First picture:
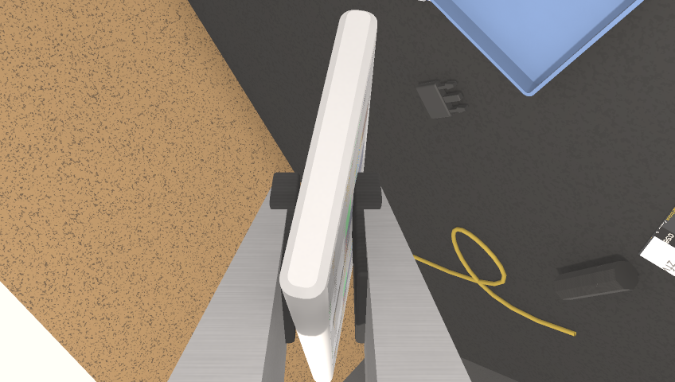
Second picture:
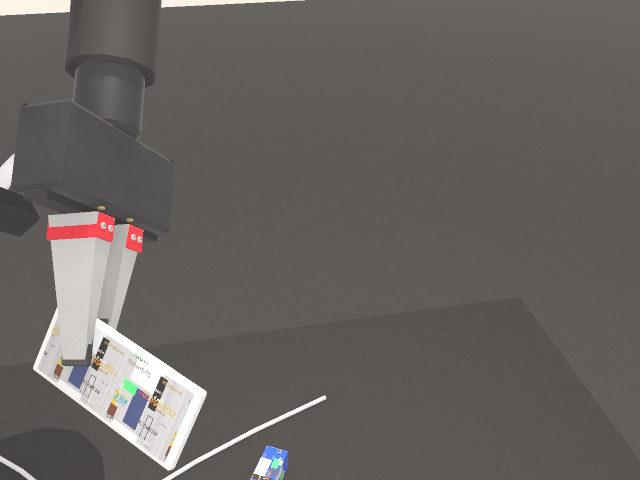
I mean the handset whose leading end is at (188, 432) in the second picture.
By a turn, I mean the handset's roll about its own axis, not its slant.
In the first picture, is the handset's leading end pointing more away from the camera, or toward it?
away
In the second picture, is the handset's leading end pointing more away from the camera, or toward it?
toward
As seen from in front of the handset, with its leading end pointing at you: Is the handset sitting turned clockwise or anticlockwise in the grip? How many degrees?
10 degrees anticlockwise
